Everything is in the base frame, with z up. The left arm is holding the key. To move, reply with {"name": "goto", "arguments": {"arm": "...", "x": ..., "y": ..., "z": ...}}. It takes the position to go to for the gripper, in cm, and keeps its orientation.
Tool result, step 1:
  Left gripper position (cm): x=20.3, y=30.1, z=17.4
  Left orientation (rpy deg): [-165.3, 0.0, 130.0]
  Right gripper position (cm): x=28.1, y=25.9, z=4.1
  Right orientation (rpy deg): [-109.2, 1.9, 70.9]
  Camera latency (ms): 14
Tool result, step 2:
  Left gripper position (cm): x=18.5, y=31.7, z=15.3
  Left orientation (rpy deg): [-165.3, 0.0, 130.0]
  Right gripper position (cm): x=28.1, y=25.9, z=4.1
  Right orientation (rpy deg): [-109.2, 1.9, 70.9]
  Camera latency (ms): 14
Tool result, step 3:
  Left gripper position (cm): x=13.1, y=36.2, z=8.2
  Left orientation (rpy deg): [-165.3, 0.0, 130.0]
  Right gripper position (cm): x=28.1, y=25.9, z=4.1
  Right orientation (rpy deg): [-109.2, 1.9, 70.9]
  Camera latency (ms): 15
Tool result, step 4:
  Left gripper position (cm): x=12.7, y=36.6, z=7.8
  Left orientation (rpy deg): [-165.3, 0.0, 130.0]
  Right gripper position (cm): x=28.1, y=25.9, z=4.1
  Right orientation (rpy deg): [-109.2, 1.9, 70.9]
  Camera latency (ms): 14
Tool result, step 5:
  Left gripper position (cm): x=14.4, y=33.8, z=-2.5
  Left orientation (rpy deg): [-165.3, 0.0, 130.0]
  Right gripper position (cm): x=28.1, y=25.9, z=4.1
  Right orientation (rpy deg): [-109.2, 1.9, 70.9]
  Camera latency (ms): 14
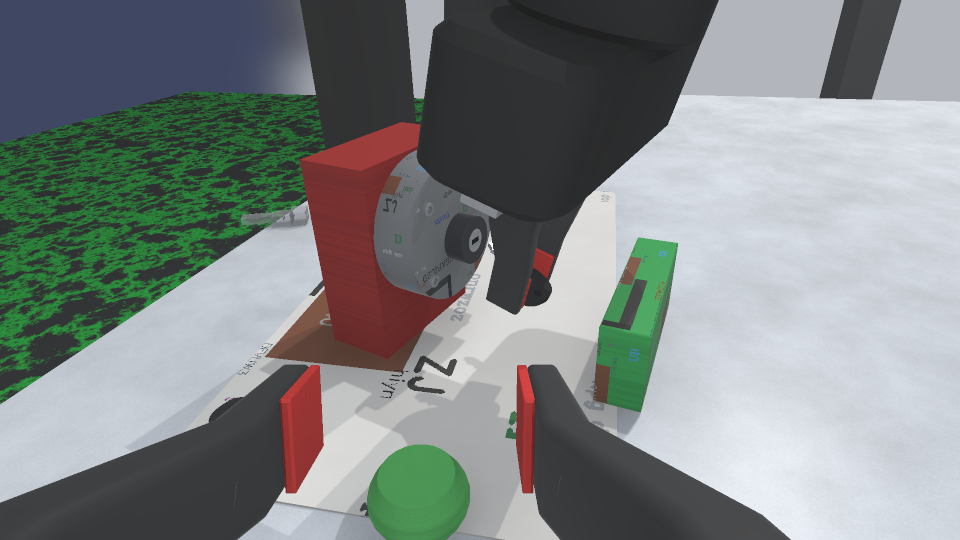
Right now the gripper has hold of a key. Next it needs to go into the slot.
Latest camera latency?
14 ms

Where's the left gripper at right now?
x=14.4, y=33.8, z=-2.5
